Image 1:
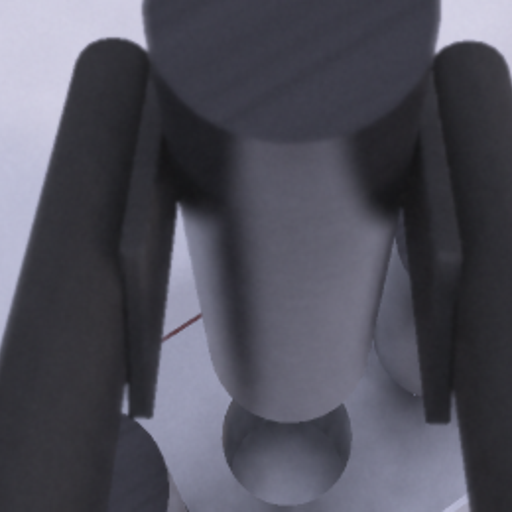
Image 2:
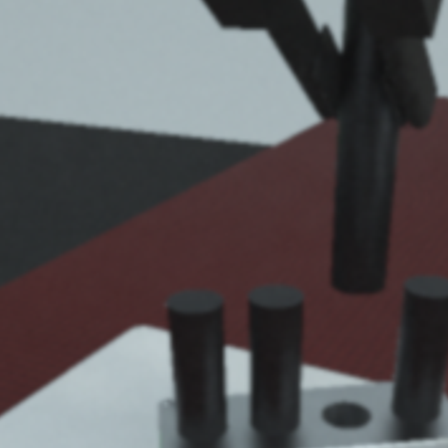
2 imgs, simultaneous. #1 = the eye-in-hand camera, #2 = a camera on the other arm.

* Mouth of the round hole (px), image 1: [286, 435]
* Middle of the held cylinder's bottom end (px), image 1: [289, 338]
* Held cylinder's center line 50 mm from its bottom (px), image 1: [289, 234]
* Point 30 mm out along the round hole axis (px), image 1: [286, 402]
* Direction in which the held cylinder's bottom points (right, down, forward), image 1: [0.03, 0.50, 0.87]
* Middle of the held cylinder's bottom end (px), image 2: [357, 284]
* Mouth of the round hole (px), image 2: [346, 415]
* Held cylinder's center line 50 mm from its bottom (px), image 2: [366, 162]
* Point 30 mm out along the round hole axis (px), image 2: [350, 358]
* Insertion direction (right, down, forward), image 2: [0.00, 0.84, 0.54]
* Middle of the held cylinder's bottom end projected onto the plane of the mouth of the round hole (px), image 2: [348, 412]
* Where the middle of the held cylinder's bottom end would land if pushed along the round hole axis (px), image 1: [288, 421]
